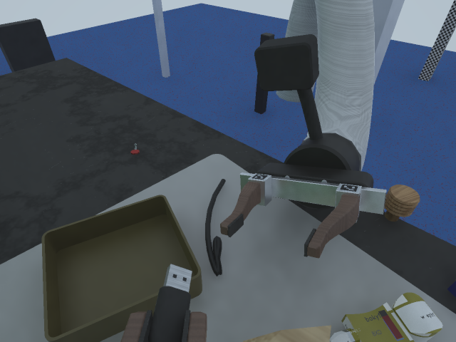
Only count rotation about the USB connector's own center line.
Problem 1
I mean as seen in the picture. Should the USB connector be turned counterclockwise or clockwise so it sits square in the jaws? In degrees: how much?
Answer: Counterclockwise, 29°
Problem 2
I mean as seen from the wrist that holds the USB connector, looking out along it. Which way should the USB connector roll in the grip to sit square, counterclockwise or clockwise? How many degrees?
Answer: Counterclockwise, 29°
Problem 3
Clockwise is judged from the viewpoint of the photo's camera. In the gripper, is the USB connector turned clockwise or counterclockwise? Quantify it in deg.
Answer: Clockwise, 29°
